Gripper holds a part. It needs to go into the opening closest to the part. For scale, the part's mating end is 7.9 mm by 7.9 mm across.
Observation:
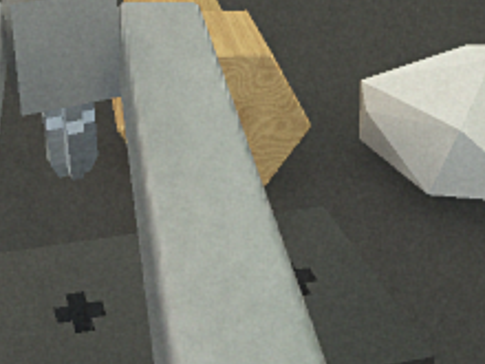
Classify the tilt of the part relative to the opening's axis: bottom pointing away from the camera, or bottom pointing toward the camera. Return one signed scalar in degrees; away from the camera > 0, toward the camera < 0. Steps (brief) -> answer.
Bottom at (73, 171)
20 mm back along its center line: (63, 56)
If it were straight, that would be at (74, 62)
The difference has a component of 7.6 px away from the camera
At about 3.25 px/mm, that's 7.6 / 3.25 = 2.3 mm
Its upper end leans asin(2.3 / 20) = 7° that way, so its bottom points toward the camera
Final answer: -7

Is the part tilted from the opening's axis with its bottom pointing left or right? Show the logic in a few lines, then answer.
Bottom at (73, 171)
20 mm back along its center line: (63, 56)
If it were straight, that would be at (74, 62)
The difference has a component of 11.3 px left
At about 6.45 px/mm, that's 11.3 / 6.45 = 1.8 mm
Its upper end leans asin(1.8 / 20) = 5° that way, so its bottom points right
Final answer: Right

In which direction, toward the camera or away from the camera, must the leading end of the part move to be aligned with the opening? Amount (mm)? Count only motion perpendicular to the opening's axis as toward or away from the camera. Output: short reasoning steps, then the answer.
Bottom at (73, 171), opening at (79, 311)
Gap along the axis ≈ 25.9 mm
Pushed straight in, it lands at (72, 295)
Its miss has a component of 15.8 px away from the camera
Scale that way ≈ 4.58 px/mm
Offset = 15.8 / 4.58 = 3.4 mm
Final answer: Toward, 3.4 mm

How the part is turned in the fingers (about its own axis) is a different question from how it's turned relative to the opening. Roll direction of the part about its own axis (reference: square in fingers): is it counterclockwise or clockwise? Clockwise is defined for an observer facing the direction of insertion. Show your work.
Across its bottom, its midline runs from (58, 174) to (88, 168)
Square in the fingers, that would run from (57, 172) to (89, 170)
So it's rolled about 14° counterclockwise
Final answer: Counterclockwise

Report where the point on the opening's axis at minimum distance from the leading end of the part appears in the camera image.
(81, 185)
